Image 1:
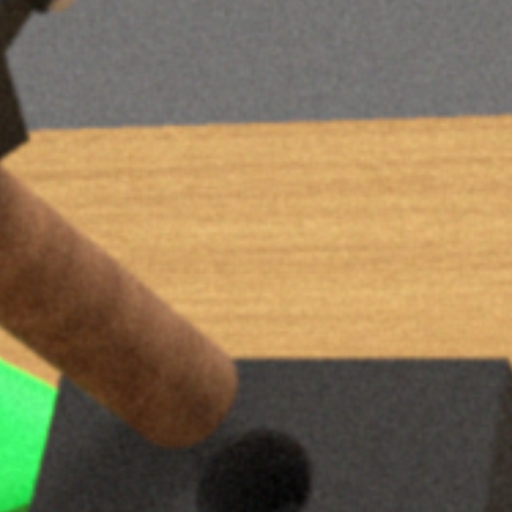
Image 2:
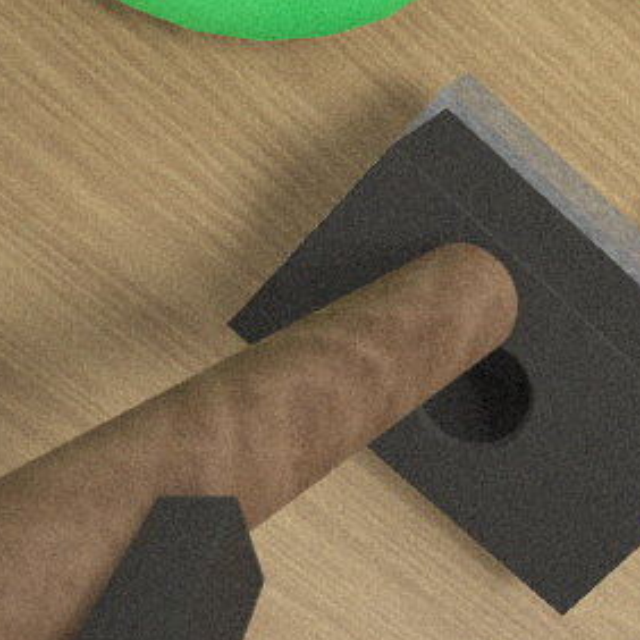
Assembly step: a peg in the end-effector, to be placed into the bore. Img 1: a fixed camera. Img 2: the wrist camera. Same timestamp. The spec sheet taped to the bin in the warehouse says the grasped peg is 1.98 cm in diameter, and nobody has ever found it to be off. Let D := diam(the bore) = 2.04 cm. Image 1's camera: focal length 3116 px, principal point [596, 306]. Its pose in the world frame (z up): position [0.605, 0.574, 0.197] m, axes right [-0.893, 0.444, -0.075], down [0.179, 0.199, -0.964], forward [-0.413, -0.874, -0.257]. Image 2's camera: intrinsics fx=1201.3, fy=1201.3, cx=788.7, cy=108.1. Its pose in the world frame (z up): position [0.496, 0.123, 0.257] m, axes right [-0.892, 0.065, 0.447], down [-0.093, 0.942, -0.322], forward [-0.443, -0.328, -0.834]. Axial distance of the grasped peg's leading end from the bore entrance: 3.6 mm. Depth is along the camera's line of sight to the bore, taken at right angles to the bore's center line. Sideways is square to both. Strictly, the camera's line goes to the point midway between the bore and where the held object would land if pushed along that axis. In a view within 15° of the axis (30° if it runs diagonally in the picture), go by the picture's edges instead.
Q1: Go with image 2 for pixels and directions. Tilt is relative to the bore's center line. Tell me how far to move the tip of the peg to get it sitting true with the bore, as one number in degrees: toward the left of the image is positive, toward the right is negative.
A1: 10.2°
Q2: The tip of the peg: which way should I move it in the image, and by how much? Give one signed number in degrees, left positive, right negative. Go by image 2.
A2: 10.2°
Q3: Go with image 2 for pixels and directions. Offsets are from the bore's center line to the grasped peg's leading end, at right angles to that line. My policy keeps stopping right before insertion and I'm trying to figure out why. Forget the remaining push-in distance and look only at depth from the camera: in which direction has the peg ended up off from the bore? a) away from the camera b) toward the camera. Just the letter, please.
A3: b
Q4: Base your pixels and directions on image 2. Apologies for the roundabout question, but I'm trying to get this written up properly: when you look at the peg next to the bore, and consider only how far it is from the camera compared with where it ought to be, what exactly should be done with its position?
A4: Move it farther from the camera
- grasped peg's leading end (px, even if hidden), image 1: [189, 397]
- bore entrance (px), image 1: [250, 487]
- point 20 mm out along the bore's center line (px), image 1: [210, 433]
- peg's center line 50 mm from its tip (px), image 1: [28, 269]
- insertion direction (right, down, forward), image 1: [0.23, 0.49, 0.84]
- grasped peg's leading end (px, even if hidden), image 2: [467, 297]
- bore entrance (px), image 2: [472, 394]
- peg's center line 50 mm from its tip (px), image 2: [281, 414]
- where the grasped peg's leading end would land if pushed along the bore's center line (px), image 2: [473, 289]
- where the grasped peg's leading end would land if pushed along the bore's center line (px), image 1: [196, 406]
